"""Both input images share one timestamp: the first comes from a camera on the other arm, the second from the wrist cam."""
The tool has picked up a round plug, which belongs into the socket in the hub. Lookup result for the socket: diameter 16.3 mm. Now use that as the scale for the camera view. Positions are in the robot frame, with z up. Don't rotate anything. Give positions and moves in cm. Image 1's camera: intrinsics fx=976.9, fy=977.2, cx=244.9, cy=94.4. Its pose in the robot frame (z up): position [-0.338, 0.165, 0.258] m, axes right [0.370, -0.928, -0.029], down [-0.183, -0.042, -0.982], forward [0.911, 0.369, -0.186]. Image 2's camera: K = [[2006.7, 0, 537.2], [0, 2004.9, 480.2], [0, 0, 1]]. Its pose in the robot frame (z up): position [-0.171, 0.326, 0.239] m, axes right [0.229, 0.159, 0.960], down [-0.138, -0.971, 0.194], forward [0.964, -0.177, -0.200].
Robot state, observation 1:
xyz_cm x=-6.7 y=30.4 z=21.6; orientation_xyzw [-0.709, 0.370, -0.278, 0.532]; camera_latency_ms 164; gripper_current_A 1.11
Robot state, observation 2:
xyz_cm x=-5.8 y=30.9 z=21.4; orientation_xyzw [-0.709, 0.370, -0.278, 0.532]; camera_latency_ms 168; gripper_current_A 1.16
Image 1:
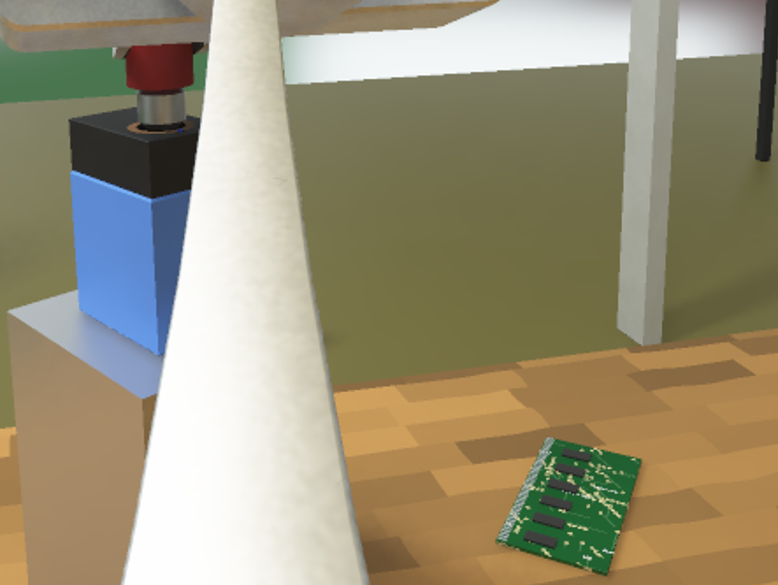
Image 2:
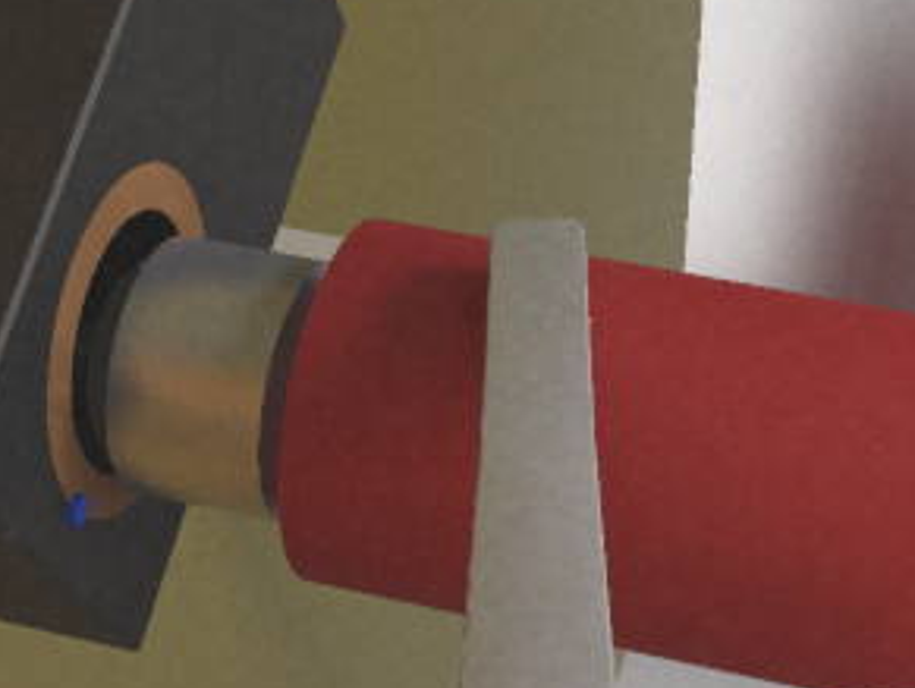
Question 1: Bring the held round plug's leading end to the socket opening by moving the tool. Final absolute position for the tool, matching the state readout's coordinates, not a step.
x=-5.7 y=31.0 z=21.4
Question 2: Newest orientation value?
[-0.709, 0.370, -0.278, 0.532]
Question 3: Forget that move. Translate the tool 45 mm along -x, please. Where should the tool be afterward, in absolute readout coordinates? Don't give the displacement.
x=-10.3 y=30.9 z=21.4
